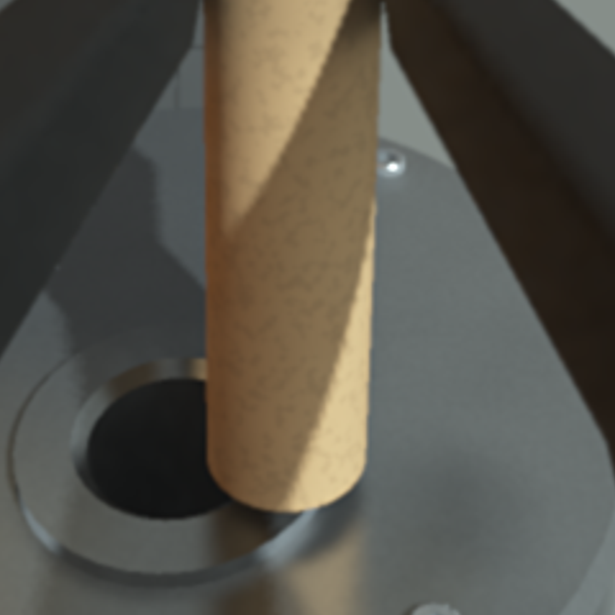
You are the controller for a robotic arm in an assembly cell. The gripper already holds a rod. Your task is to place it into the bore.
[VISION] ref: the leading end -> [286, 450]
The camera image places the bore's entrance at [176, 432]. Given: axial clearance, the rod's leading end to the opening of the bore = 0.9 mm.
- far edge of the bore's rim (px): [179, 367]
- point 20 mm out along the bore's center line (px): [172, 273]
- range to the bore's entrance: 13.4 cm
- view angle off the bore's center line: 44 degrees
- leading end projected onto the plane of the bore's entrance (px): [286, 457]

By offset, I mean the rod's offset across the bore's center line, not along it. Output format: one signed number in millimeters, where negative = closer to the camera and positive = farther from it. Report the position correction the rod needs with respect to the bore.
4

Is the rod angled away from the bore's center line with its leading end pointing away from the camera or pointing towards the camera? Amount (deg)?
towards, 6 degrees

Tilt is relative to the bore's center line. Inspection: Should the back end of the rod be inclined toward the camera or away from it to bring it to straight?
The back end should be inclined 6° toward the camera.

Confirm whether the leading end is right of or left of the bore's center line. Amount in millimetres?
right, 11 mm

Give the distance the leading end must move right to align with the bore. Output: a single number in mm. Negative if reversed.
-11
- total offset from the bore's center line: 12 mm
